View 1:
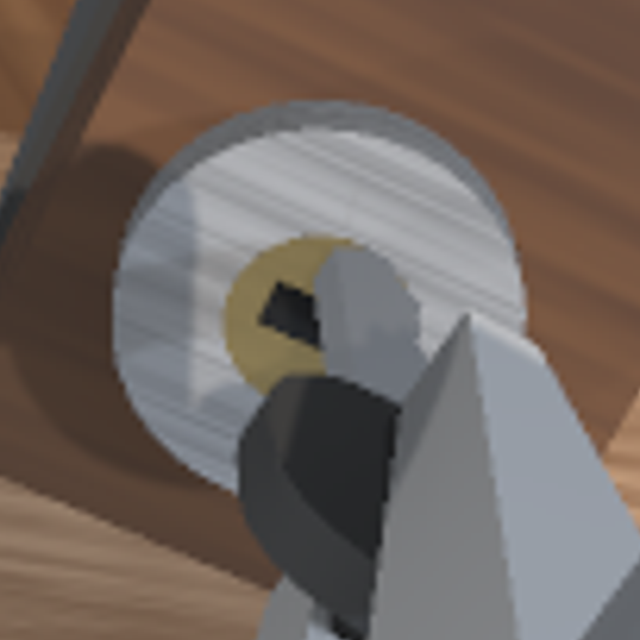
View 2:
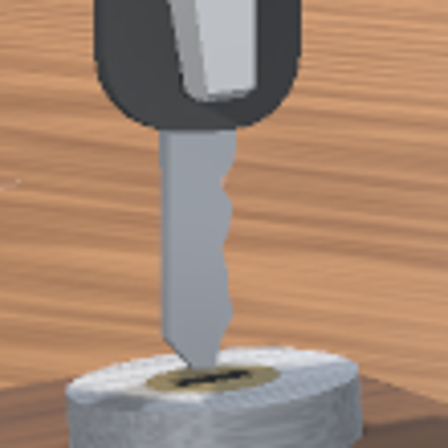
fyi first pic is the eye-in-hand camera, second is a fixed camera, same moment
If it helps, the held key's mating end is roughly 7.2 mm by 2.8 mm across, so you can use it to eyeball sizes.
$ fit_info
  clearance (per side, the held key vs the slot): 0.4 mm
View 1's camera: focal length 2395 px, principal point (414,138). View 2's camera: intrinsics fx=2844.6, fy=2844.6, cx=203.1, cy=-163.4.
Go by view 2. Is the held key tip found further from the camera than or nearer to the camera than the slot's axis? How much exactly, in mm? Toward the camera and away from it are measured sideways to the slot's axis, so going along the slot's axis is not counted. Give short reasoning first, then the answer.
View 2: tip at (200,366), slot at (212,378)
View 1: tip at (366,269), slot at (319,324)
Let g be the gap along the axis, d the offset away from view 2's camera, and s the offset to the right in view 2
s ≈ -1.0 mm
In view 2 it looks 1.3 mm out along the axis: 0.98 g + 0.2 d = 1.3
In view 1 it looks 3.2 mm across the axis (right is positive): 0.75 d + 0.66 s = 3.2
Solving: g = 0.3 mm, d = 5.1 mm
Answer: Further, 5.1 mm

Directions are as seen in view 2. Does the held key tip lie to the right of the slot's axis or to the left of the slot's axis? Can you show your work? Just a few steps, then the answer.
Tip at (200,366), slot at (212,378)
Gap along the axis ≈ 0.2 mm
Pushed straight in, it lands at (200,368)
Its miss has a component of 10.6 px to the left
Scale that way ≈ 10.23 px/mm
Offset = 10.6 / 10.23 = 1.0 mm
Answer: Left

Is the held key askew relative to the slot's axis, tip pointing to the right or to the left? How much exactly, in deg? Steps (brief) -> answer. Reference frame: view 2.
Tip at (200,366)
20 mm back along its center line: (198,163)
If it were straight, that would be at (185,164)
The difference has a component of 13.5 px to the right
At about 10.14 px/mm, that's 13.5 / 10.14 = 1.3 mm
Its tail end leans asin(1.3 / 20) = 4° that way, so its tip points to the left
Answer: Left, 4°

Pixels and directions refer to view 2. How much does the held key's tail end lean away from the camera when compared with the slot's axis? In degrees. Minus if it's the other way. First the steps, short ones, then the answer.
If it were straight, the held key would be seen about 79° from end-on
It's seen about 80° from end-on
Its tail end leans 80 - 79 = 1° further from the camera, so its tip points nearer to the camera
Answer: 1

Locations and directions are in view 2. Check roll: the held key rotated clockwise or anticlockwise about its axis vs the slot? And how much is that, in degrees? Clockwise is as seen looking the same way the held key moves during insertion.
Clockwise, 5°
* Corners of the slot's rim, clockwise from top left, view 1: (277,279), (382,326), (359,368), (255,321)
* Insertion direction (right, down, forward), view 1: [-0.04, -0.34, 0.94]
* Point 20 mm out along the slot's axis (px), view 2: (196,173)
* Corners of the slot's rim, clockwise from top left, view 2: (167,382), (242,369), (257,375), (181,387)
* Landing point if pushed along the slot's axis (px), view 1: (366,268)
